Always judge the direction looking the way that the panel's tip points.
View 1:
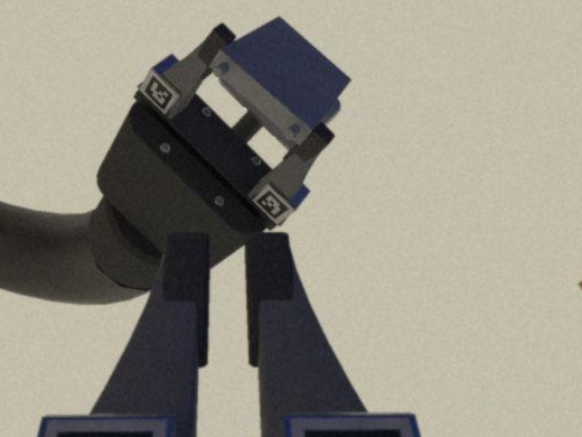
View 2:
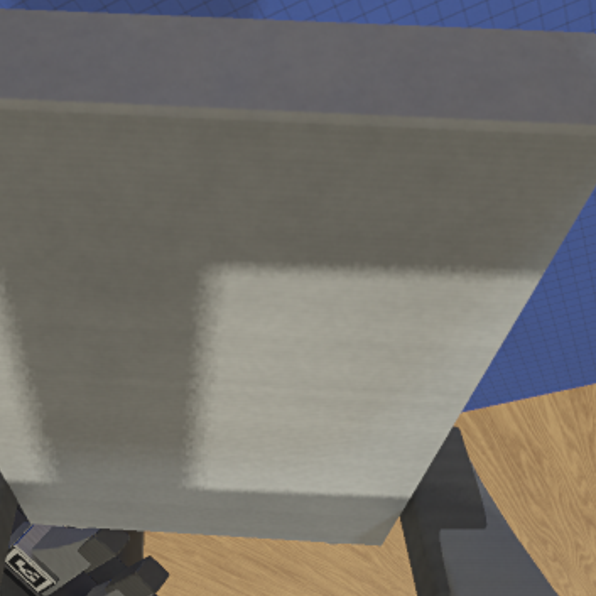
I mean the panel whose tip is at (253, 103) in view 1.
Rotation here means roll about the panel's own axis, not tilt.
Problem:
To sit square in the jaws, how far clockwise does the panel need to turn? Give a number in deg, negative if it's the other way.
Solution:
-4
